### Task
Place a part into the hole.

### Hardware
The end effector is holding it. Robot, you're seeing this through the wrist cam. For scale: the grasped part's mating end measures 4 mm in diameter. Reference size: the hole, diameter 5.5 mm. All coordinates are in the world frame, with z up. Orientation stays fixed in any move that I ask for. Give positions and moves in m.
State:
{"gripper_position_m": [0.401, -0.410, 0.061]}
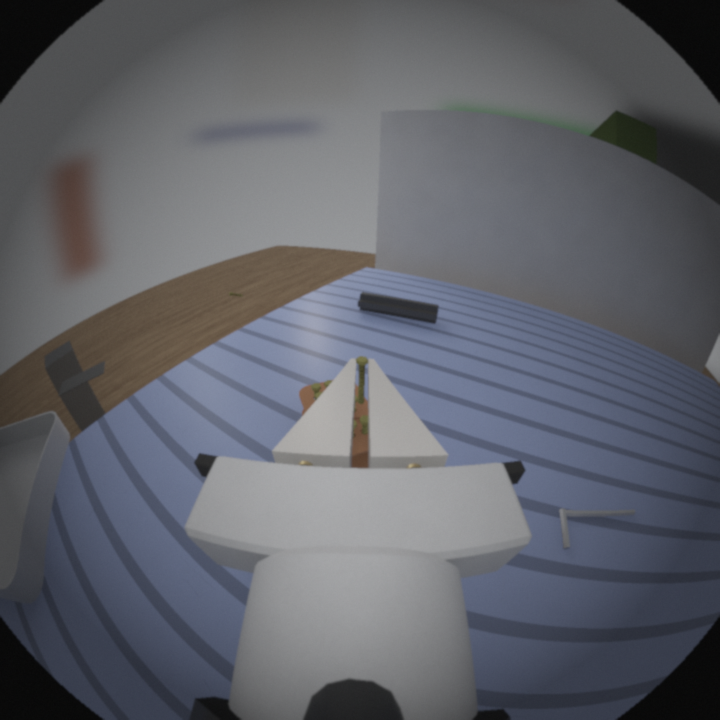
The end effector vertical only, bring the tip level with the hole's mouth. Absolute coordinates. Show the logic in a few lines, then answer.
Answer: Now at [0.401, -0.410, 0.061]
Move by [0.000, 0.000, -0.014]
x: 0.401 + 0.000 = 0.401
y: -0.410 + 0.000 = -0.410
z: 0.061 - 0.014 = 0.047
Final answer: [0.401, -0.410, 0.047]
